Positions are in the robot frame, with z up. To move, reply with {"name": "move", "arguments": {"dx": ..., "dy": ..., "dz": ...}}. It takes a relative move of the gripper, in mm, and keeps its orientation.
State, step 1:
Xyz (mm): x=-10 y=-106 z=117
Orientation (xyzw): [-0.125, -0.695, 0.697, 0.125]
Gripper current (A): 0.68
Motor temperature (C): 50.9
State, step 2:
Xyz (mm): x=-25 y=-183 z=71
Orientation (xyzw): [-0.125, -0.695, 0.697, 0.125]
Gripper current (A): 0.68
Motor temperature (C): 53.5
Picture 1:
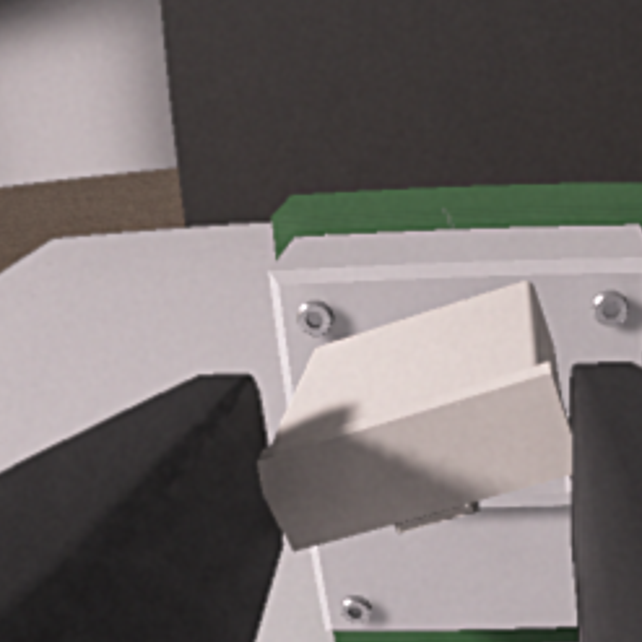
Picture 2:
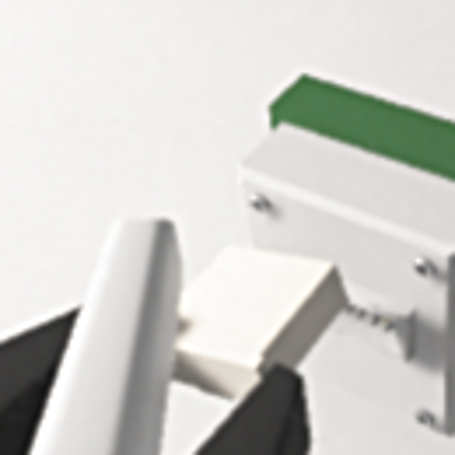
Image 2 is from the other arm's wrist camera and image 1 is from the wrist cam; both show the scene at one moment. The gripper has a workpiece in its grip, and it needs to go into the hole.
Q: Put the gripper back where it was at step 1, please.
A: {"name": "move", "arguments": {"dx": 15, "dy": 77, "dz": 46}}
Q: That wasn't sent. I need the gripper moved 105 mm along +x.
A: {"name": "move", "arguments": {"dx": 105, "dy": 0, "dz": 0}}
